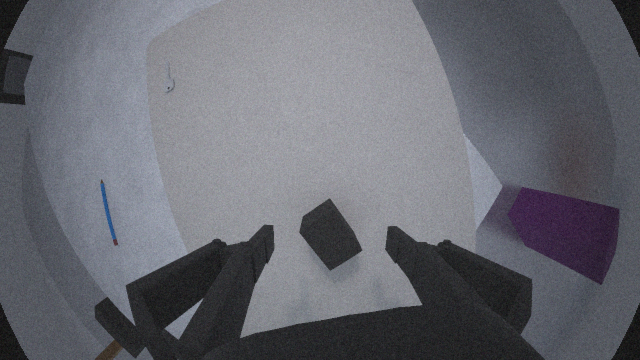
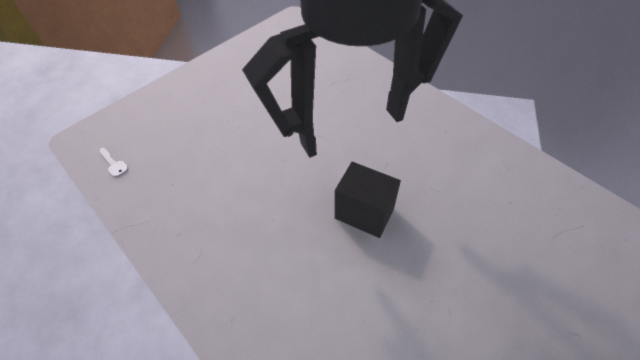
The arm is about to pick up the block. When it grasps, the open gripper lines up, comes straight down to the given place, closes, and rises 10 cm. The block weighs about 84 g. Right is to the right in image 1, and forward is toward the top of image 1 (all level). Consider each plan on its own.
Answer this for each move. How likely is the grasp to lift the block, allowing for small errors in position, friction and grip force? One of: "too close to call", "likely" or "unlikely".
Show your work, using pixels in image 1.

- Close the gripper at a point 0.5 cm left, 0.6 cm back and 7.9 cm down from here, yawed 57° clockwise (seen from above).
Open fingertips: (301, 184) and (339, 243)
Their height above the table: 2.3 cm
Way in: a finger hits the block at (351, 251).
Answer: unlikely

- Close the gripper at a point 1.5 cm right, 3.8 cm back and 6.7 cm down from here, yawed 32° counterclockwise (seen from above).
Open fingertips: (309, 264) and (374, 229)
Their height above the table: 3.6 cm
Way in: clear.
The fingers overlap it by 1.6 cm from their tips.
Width at the pads: 3.7 cm
Once gripped, the pads press on it head-on.
Weight: about 84 g
Center of mass: (330, 232), 2.0 cm horizontally from the middle of where it's gripped
The pads can hold that.
Answer: likely

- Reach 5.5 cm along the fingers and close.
Open fingertips: (285, 214) and (367, 215)
Their height above the table: 4.7 cm
Way in: clear.
The fingers overlap it by 0.4 cm from their tips.
They meet a corner or a slope.
That's too steep for friction to hold.
Answer: unlikely
